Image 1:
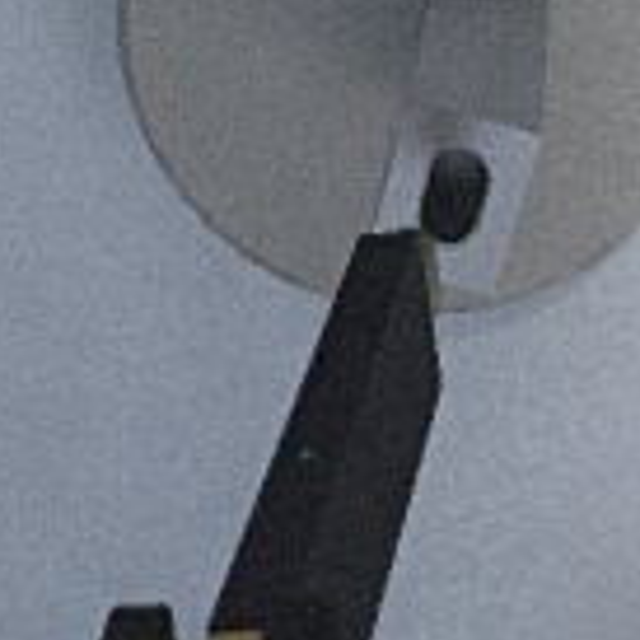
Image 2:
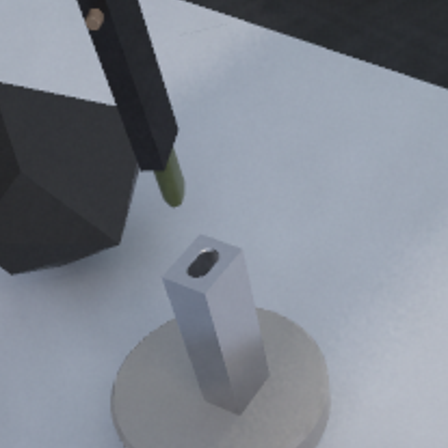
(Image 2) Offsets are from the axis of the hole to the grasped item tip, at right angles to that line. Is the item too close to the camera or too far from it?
Too far
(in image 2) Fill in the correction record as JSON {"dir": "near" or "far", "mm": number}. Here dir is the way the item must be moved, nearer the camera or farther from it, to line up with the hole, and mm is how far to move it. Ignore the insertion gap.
{"dir": "near", "mm": 1}
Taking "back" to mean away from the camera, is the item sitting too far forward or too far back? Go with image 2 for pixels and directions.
too far back
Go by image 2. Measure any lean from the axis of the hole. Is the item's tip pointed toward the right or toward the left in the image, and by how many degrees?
Toward the right, 2.4°
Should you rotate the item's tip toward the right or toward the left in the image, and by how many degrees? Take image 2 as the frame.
Toward the left, 2.4°
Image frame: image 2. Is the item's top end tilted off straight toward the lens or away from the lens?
Away from the lens, 2.4 degrees.
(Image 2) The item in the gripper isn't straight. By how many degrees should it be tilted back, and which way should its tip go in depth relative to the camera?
2.4°, tip away from the camera
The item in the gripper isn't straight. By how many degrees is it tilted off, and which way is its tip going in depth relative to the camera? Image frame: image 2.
2.4°, tip toward the camera
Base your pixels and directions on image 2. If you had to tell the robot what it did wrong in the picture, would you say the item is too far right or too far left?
I'd say it's too far left.
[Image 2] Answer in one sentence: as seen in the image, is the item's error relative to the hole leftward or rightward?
Its error is leftward.
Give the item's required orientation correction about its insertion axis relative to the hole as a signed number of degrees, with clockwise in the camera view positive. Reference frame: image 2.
23.6°
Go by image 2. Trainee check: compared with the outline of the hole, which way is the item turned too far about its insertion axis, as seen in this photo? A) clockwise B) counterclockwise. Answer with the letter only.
B
